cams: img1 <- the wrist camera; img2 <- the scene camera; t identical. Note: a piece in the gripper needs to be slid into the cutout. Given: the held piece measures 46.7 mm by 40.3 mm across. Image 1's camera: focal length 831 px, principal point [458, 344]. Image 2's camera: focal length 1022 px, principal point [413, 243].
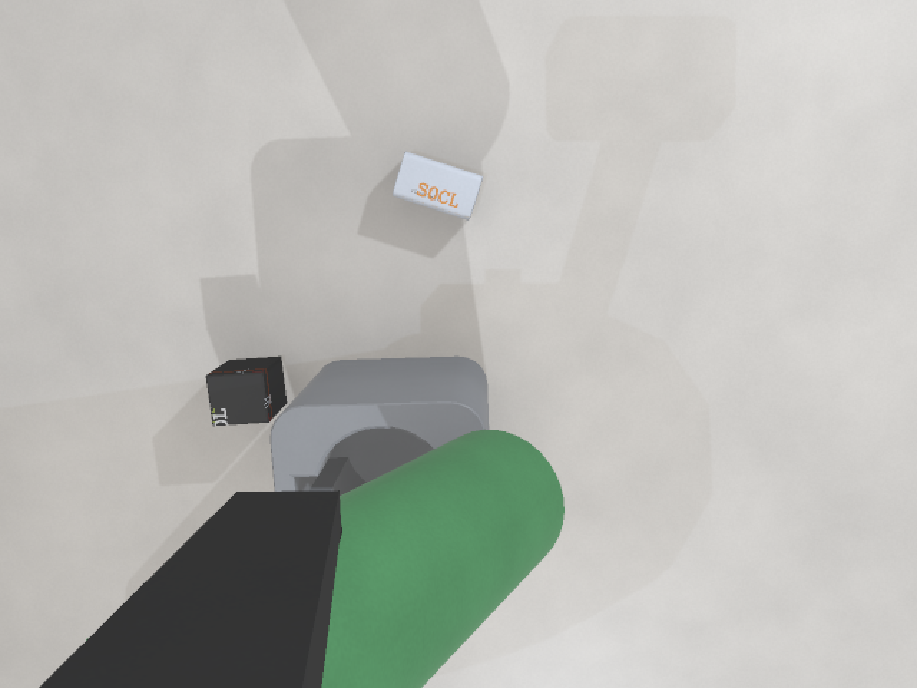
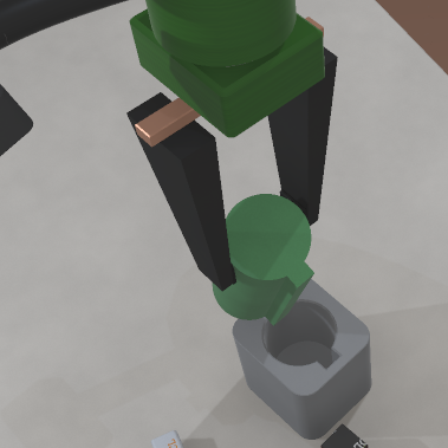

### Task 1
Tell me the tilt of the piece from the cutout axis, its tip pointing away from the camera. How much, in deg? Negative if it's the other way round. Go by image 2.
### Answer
21.0

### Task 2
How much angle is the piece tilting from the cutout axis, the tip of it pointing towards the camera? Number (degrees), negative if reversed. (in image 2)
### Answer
-21.0

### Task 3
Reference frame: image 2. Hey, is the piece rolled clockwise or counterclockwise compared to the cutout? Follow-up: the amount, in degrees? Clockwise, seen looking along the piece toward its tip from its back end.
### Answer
clockwise, 1.6°

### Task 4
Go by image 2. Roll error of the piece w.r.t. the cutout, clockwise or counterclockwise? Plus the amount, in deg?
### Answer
clockwise, 1.6°

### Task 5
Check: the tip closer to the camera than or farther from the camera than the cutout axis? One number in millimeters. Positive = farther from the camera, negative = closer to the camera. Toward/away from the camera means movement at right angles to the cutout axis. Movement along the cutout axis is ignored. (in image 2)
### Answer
25.9

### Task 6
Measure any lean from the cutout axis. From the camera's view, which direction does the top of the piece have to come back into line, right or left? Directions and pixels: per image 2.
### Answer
Left

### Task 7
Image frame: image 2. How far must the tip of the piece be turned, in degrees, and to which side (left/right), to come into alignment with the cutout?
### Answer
7.1 degrees, right

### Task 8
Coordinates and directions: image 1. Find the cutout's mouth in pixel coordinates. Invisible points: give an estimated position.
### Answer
[382, 493]

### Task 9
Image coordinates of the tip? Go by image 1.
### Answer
[494, 501]

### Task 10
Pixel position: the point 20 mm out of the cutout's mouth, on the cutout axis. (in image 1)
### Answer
[372, 520]

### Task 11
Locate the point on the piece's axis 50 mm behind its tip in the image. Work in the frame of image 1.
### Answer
[411, 562]

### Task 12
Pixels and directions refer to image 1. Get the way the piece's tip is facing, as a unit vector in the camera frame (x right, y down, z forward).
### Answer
[0.41, -0.10, 0.91]

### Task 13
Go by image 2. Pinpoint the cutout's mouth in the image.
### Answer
[299, 332]

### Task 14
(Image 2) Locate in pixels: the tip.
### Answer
[249, 284]

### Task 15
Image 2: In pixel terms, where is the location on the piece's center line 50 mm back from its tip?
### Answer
[255, 266]

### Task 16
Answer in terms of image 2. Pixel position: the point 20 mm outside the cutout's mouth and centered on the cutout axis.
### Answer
[296, 315]

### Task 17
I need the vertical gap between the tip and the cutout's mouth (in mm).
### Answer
19.1 mm

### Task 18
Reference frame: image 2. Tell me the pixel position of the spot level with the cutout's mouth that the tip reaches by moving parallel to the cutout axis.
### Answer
[252, 301]

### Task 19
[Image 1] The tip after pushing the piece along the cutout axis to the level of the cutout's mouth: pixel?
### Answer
[494, 477]

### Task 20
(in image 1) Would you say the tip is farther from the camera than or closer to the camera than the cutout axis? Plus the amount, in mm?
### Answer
closer, 11.7 mm
